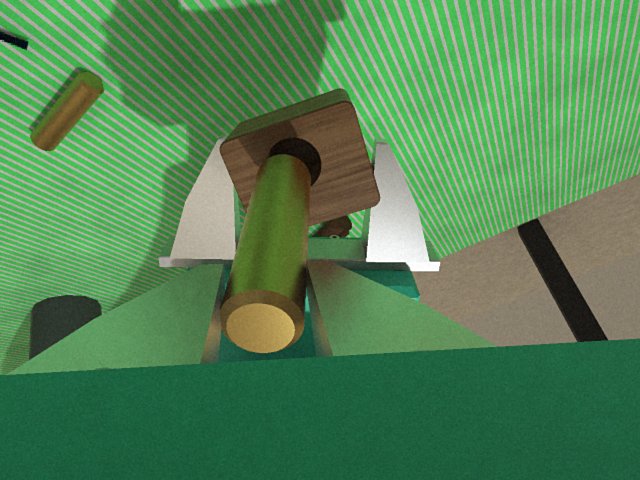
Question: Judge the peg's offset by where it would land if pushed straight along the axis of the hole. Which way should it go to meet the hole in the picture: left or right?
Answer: Right
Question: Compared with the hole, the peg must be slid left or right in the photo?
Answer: Right
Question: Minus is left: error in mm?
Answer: -2 mm
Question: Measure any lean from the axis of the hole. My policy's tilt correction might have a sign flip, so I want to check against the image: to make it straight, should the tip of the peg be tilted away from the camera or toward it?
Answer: The tip should be tilted away from the camera.
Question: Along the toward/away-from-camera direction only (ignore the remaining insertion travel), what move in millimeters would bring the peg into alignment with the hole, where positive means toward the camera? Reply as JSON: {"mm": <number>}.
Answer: {"mm": 2}
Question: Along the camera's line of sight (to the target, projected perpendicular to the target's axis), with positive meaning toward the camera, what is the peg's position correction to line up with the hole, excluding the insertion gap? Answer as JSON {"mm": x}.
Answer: {"mm": 2}
